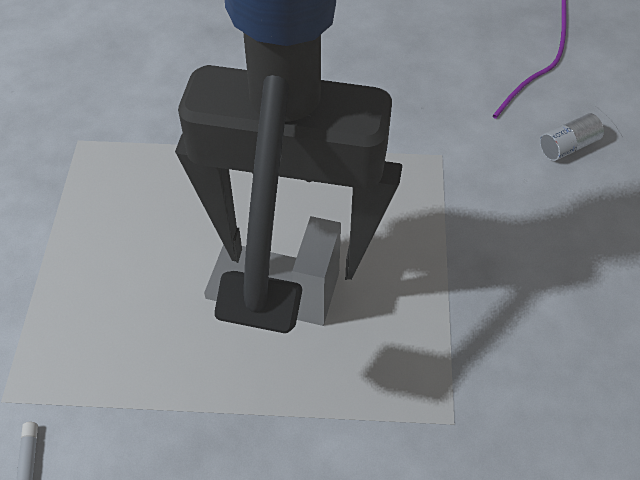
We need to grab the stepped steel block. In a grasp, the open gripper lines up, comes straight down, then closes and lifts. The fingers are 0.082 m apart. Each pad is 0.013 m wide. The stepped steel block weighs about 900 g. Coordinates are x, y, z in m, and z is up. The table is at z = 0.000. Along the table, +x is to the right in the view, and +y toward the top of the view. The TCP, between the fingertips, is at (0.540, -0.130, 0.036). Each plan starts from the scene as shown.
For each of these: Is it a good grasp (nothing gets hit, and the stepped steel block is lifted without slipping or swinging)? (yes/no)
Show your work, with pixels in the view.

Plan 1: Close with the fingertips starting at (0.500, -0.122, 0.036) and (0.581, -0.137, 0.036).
Open fingertips: (240, 256) and (346, 272)
Their height above the table: 0.036 m
Way in: clear.
The fingers overlap it by 0.034 m from their tips.
Width at the pads: 0.022 m
Once gripped, the pads press on it head-on.
Weight: about 900 g
Center of mass: (299, 274), 0.014 m horizontally from the middle of where it's gripped
The pads can hold that.
Answer: yes

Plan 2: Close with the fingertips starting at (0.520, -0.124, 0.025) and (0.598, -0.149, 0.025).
Open fingertips: (266, 266) and (368, 294)
Their height above the table: 0.025 m
Way in: clear.
The fingers overlap it by 0.045 m from their tips.
Width at the pads: 0.023 m
Once gripped, the pads press on it head-on.
Weight: about 900 g
Center of mass: (299, 274), 0.014 m horizontally from the middle of where it's gripped
The pads can hold that.
Answer: yes

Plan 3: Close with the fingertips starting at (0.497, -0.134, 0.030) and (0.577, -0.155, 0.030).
Open fingertips: (236, 273) and (341, 297)
Their height above the table: 0.030 m
Way in: clear.
The fingers overlap it by 0.040 m from their tips.
Width at the pads: 0.023 m
Once gripped, the pads press on it head-on.
Weight: about 900 g
Center of mass: (299, 274), 0.020 m horizontally from the middle of where it's gripped
The pads can hold that.
Answer: yes

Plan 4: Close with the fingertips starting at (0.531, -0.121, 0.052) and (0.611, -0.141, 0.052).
Open fingertips: (280, 243) and (387, 266)
Their height above the table: 0.052 m
Way in: clear.
The fingers overlap it by 0.018 m from their tips.
Width at the pads: 0.023 m
Once gripped, the pads press on it head-on.
Weight: about 900 g
Center of mass: (299, 274), 0.016 m horizontally from the middle of where it's gripped
The pads can hold that.
Answer: yes

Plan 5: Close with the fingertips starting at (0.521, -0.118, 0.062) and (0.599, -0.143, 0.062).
Open fingertips: (266, 231) and (372, 260)
Their height above the table: 0.062 m
Way in: clear.
The fingers overlap it by 0.008 m from their tips.
Width at the pads: 0.023 m
Once gripped, the pads press on it head-on.
Weight: about 900 g
Center of mass: (299, 274), 0.015 m horizontally from the middle of where it's gripped
The pads can hold that.
Answer: yes

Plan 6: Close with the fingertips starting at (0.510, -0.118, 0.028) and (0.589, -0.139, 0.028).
Open fingertips: (253, 257) and (357, 280)
Their height above the table: 0.028 m
Way in: clear.
The fingers overlap it by 0.042 m from their tips.
Width at the pads: 0.023 m
Once gripped, the pads press on it head-on.
Weight: about 900 g
Center of mass: (299, 274), 0.015 m horizontally from the middle of where it's gripped
The pads can hold that.
Answer: yes
